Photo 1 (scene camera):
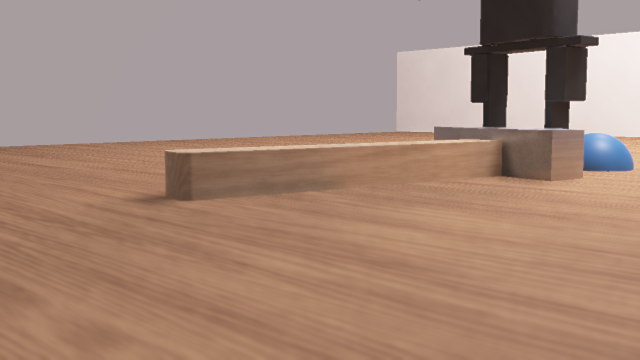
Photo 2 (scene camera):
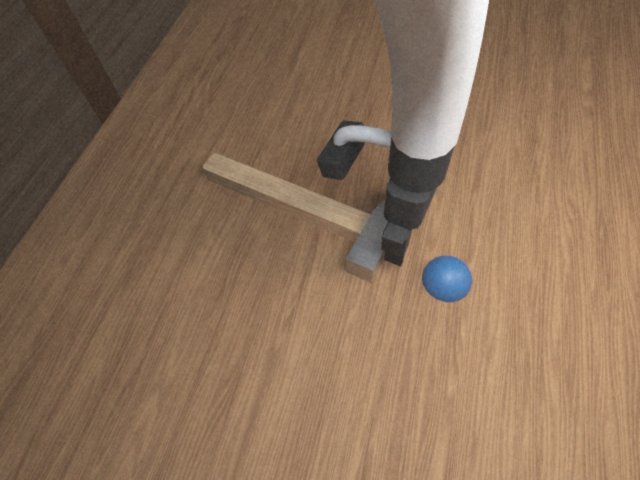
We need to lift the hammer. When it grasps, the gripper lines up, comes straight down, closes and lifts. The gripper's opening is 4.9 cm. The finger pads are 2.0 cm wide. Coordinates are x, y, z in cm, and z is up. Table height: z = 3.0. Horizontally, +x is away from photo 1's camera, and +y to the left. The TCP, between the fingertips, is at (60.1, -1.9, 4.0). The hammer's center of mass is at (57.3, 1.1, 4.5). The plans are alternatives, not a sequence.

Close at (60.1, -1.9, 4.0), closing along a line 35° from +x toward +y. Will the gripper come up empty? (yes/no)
yes

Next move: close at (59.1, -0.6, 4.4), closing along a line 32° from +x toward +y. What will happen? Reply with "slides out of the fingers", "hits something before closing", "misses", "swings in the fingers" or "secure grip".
hits something before closing

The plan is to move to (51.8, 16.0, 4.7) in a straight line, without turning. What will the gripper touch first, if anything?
The hammer
